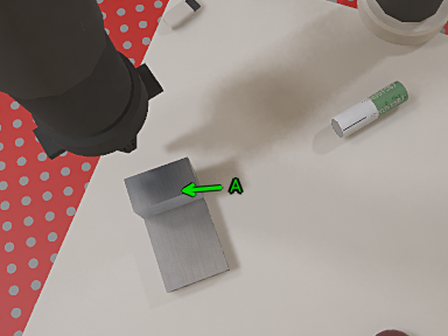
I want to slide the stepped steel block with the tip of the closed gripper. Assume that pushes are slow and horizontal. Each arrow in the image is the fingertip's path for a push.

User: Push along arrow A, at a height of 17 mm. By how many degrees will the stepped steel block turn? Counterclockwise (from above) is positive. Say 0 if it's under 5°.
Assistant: 22
